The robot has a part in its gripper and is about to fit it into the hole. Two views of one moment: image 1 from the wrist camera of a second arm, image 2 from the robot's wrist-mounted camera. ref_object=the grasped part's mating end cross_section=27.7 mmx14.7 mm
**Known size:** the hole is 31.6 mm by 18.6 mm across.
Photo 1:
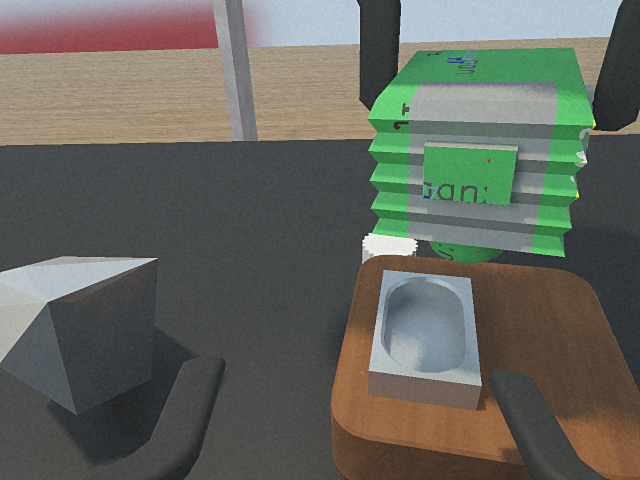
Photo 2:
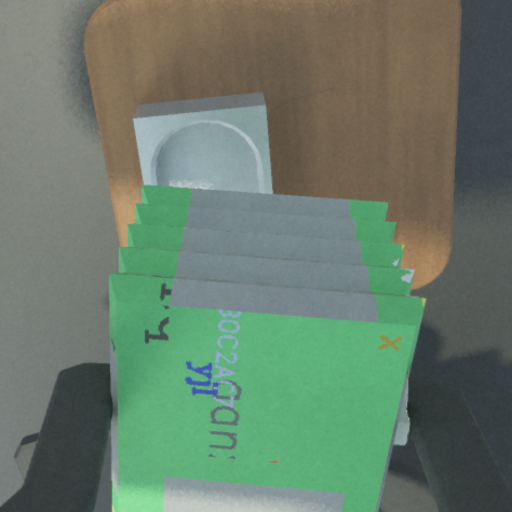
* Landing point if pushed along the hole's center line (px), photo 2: (245, 202)
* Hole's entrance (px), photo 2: (210, 205)
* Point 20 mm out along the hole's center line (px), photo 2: (209, 259)
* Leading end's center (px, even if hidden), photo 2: (253, 280)
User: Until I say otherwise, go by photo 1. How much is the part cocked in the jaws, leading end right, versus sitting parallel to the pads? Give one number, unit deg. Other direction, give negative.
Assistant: 3
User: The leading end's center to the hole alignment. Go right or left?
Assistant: Left
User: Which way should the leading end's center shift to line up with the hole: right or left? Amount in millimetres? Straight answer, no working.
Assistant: 6.6 mm left
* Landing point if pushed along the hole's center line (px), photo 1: (453, 322)
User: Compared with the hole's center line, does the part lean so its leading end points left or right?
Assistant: Right
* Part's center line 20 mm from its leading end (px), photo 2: (252, 370)
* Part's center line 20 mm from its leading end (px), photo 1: (478, 133)
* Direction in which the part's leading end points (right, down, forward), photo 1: [0.10, 0.83, 0.54]
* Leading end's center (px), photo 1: (469, 225)
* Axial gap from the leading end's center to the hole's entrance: 27.1 mm
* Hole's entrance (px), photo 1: (425, 319)
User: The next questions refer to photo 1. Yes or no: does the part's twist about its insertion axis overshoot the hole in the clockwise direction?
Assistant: Yes
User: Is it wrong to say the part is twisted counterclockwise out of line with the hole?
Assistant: Yes
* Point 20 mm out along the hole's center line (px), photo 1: (433, 251)
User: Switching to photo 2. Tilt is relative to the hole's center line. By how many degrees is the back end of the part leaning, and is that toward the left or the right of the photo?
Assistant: 3°, toward the left.
